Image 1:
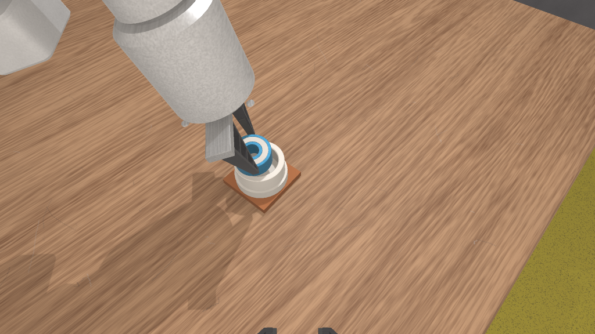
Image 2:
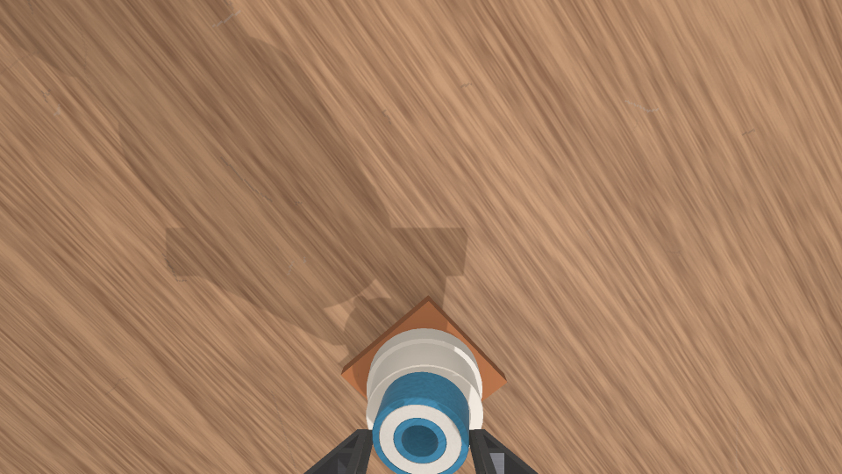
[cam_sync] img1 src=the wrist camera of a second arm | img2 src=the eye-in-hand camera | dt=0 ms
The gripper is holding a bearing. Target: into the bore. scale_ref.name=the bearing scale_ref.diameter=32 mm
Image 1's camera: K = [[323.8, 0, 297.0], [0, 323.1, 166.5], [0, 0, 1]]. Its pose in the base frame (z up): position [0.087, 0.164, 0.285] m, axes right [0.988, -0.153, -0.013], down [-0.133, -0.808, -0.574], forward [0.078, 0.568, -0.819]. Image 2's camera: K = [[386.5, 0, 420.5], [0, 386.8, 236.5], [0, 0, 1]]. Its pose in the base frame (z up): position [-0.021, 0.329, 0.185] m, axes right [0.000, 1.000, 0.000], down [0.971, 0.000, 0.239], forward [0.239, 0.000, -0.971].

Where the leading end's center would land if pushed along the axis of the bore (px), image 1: (254, 160)
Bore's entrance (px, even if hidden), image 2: (424, 417)
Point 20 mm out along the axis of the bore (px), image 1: (256, 145)

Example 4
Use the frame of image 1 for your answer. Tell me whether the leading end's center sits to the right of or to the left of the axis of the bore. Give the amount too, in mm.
Left, 4 mm
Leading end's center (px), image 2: (424, 411)
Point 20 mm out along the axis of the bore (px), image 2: (425, 461)
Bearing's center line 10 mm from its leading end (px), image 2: (421, 431)

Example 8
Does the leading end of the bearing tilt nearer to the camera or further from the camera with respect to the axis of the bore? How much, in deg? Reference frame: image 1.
Further, 7°

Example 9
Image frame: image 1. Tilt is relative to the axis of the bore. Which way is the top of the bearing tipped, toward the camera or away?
toward
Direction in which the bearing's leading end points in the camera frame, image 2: [0.12, -0.23, 0.97]
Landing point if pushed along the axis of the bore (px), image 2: (424, 407)
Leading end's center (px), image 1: (253, 159)
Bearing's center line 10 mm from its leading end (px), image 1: (252, 153)
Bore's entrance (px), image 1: (259, 160)
